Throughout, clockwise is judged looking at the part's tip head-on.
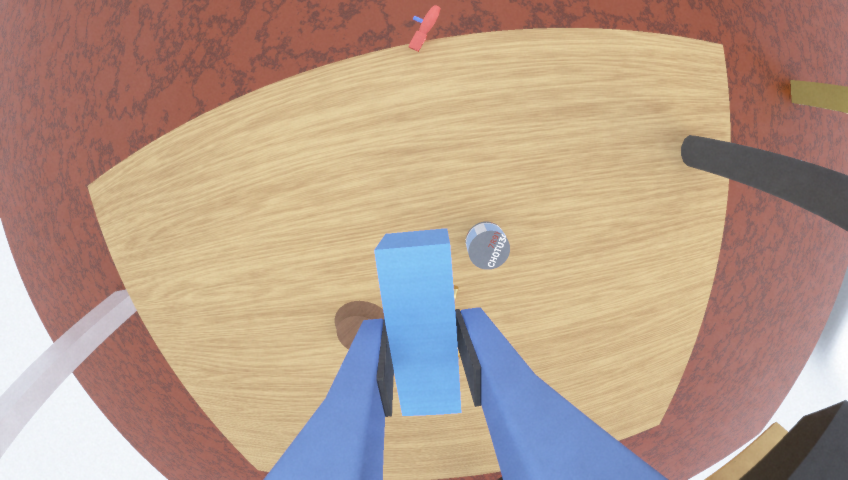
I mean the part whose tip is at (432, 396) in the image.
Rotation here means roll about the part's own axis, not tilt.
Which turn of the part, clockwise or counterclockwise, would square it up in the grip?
clockwise
